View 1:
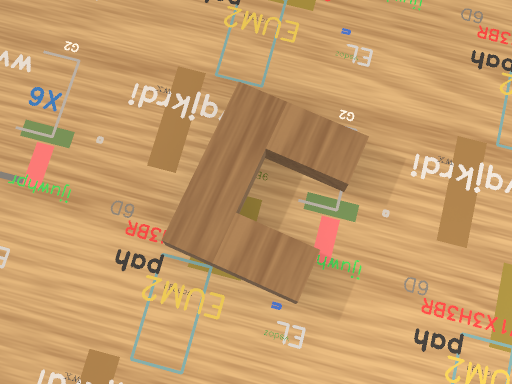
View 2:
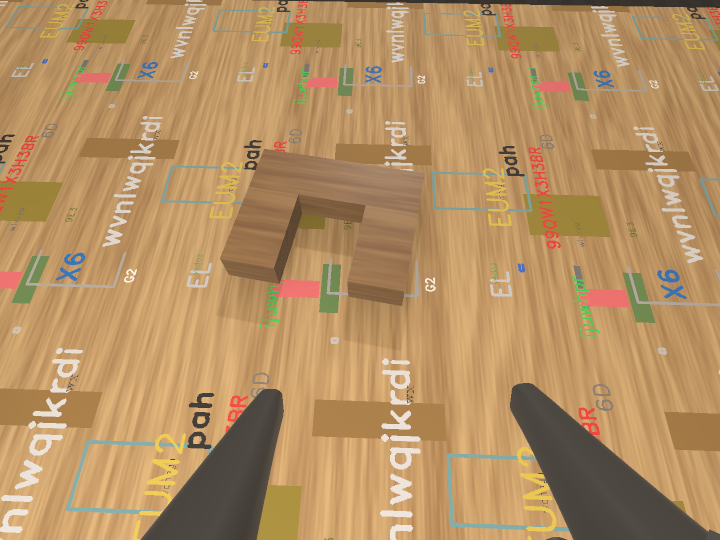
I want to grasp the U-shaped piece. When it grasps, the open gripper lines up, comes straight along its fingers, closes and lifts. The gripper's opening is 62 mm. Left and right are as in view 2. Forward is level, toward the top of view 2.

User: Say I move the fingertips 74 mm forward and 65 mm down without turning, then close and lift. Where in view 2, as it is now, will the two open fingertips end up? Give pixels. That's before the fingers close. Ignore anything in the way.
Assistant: [317, 275] and [447, 272]

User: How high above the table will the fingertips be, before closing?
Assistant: 11 mm

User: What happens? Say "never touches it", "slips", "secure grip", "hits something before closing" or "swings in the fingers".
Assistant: secure grip

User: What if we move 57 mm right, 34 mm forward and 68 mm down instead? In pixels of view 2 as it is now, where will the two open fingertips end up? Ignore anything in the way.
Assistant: [443, 357] and [583, 354]

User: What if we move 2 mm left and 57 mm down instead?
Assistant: [301, 435] and [462, 432]
